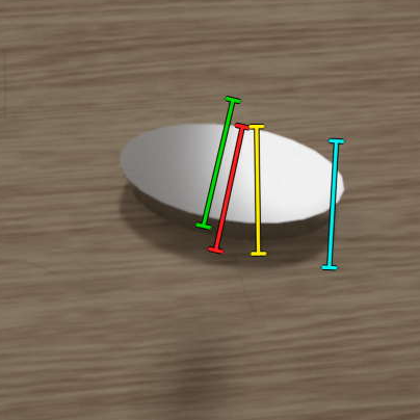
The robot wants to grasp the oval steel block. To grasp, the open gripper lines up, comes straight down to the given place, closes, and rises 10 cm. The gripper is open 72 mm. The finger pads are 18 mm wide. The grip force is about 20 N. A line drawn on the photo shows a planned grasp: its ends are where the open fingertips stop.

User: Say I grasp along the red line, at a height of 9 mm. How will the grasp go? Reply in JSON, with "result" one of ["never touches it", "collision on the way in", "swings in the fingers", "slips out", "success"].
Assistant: {"result": "success"}
